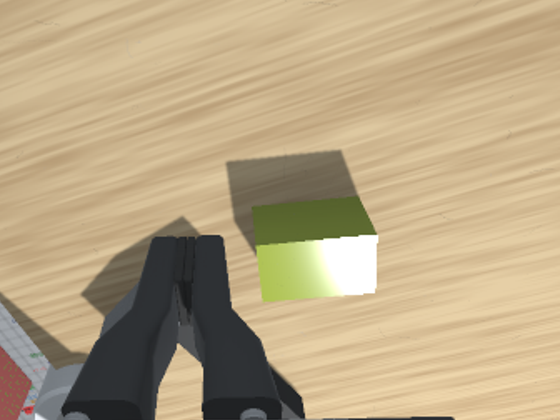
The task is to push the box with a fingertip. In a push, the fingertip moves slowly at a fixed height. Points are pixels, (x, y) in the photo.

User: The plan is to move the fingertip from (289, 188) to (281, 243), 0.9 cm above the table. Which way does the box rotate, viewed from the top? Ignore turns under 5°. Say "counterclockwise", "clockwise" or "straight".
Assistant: counterclockwise
